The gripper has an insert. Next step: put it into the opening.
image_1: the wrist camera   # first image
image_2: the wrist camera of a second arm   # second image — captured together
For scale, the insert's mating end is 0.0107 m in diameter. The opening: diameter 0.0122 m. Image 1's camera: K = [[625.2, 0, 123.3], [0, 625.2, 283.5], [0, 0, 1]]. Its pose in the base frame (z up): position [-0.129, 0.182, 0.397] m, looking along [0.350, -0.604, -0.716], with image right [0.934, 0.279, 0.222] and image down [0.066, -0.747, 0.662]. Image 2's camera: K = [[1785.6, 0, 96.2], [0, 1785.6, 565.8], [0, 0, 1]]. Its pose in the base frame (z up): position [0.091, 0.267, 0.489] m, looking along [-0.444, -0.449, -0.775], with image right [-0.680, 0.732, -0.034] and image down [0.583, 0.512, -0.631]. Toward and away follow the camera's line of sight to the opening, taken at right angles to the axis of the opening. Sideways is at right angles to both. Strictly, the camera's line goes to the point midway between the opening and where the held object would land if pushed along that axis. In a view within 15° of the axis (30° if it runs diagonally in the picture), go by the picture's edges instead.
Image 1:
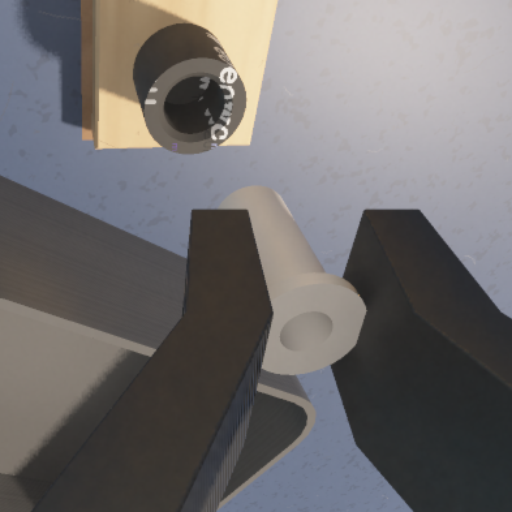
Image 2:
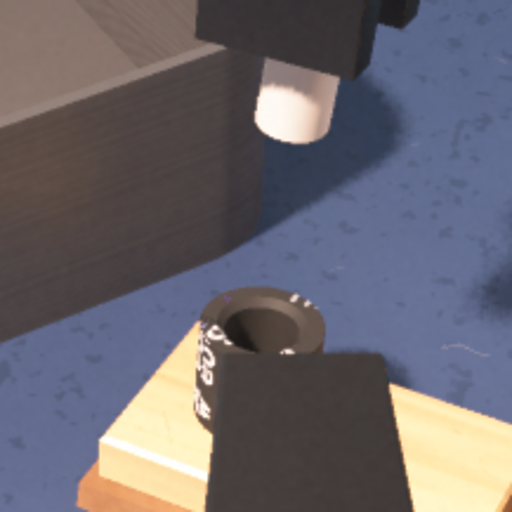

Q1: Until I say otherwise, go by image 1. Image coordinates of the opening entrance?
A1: (195, 108)
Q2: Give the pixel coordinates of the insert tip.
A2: (249, 217)
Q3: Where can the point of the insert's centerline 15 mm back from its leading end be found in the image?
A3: (280, 278)
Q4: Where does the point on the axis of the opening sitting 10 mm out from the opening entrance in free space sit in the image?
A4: (206, 134)
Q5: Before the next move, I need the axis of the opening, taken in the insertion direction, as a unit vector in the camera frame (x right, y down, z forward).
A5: [-0.11, -0.67, 0.73]
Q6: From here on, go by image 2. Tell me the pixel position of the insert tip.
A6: (292, 121)
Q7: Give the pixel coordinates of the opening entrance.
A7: (262, 324)
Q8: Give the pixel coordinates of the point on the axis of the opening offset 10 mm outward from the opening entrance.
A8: (268, 273)
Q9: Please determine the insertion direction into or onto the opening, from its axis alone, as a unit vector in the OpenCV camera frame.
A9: [-0.02, 0.70, 0.71]
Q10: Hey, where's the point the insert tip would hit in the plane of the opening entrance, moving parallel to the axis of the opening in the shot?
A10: (269, 328)
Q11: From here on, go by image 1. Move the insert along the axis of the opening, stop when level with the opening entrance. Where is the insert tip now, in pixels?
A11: (198, 101)
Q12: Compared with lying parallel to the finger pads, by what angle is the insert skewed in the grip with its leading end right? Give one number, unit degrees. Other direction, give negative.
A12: -6
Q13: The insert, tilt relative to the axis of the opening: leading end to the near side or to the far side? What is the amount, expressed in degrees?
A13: 4° to the far side
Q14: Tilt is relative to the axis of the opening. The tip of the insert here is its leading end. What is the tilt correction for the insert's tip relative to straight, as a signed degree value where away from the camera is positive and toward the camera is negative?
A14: -4°
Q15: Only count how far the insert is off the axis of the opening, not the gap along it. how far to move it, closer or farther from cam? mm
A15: farther, 1.1 mm
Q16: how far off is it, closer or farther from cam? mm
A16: closer, 1.1 mm
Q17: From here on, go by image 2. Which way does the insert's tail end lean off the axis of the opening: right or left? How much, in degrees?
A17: 4° right
